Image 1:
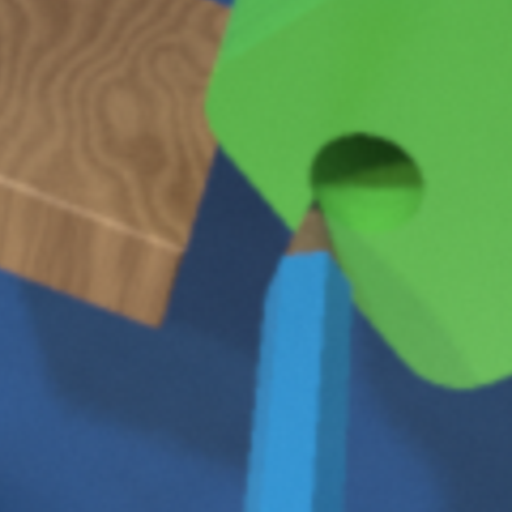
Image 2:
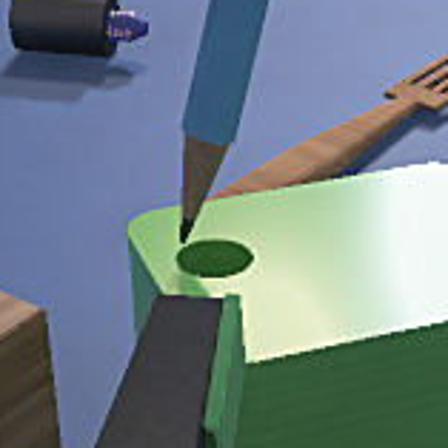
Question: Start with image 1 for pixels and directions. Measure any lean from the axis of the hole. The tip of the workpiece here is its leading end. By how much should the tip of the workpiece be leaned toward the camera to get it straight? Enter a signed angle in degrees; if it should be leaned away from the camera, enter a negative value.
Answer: 18°

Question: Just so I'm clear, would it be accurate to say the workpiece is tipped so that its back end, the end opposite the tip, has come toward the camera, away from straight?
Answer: Yes

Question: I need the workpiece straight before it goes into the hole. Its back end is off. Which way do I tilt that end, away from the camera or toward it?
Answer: Away from the camera.

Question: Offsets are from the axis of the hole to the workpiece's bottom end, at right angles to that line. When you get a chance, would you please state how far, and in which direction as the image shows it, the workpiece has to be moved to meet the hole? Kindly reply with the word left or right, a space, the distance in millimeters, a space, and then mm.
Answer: right 6 mm

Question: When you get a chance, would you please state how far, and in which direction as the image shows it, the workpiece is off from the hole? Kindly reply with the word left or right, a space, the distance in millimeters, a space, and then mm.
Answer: left 6 mm

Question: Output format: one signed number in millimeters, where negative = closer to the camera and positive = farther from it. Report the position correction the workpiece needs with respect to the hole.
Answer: -2

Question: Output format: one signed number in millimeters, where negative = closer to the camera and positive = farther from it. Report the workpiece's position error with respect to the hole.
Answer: 2

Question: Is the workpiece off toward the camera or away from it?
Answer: away

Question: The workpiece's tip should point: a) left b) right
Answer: b

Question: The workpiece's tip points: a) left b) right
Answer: a

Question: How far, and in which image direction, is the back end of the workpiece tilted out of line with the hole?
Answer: 6° to the right
